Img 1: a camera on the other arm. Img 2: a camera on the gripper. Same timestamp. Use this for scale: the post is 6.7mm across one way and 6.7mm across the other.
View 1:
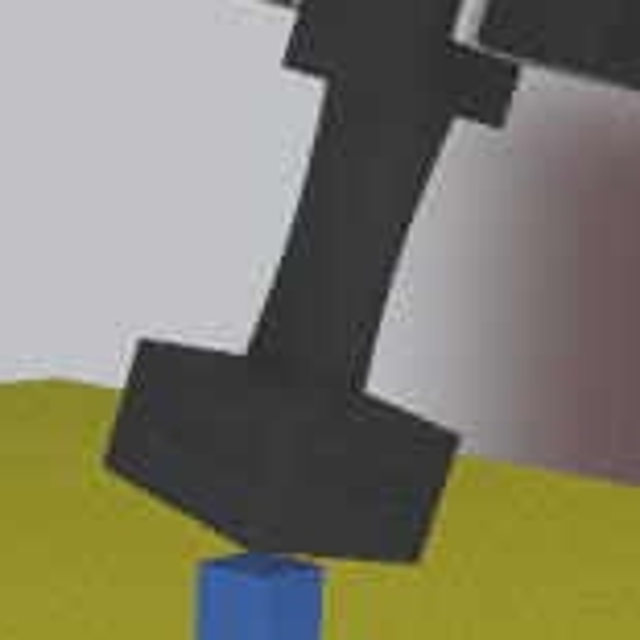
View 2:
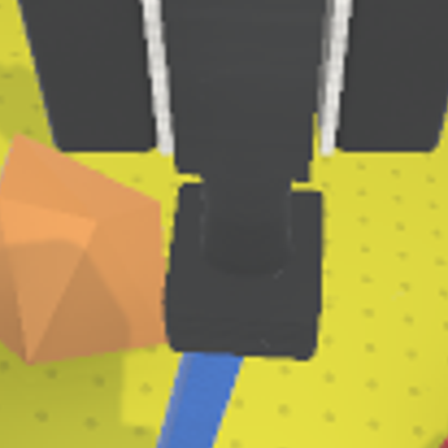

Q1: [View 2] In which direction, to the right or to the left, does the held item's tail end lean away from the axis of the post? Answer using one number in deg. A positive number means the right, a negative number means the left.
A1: -8.7

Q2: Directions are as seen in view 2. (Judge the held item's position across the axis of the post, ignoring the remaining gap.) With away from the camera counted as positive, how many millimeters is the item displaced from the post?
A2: -1 mm

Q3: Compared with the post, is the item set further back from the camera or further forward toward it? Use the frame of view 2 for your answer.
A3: Further forward

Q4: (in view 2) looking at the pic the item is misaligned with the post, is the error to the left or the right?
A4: to the right

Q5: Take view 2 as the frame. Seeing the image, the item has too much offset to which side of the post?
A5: The right

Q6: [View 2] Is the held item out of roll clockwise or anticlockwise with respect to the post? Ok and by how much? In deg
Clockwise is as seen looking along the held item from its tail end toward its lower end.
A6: clockwise, 7.7°

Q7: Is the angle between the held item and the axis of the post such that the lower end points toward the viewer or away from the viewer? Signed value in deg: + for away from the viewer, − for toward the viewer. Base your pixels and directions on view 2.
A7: +12.2

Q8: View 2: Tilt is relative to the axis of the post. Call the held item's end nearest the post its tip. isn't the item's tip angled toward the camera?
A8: no

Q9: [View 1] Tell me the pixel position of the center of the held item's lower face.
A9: (258, 515)

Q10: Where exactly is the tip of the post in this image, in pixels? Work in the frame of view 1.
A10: (260, 563)

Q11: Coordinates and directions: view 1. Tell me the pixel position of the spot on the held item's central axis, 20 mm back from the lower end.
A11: (341, 250)

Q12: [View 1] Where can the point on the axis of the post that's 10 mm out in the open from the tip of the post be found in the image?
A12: (265, 426)

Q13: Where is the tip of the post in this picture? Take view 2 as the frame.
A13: (230, 297)

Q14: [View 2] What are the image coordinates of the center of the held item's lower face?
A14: (246, 290)

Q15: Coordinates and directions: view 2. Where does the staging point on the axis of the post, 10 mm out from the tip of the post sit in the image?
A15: (245, 246)

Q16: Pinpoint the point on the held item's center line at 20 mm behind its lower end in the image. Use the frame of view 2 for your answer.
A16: (246, 200)

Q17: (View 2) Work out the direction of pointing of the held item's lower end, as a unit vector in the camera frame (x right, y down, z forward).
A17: [-0.01, 0.62, 0.78]

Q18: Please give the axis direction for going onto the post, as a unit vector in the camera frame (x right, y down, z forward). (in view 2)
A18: [-0.20, 0.73, 0.66]

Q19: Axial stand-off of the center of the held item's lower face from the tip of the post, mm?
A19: 3 mm

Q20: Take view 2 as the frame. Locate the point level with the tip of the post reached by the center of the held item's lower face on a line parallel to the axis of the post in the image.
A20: (241, 305)

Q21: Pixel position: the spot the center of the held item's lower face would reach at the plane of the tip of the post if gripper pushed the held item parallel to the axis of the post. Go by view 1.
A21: (257, 557)
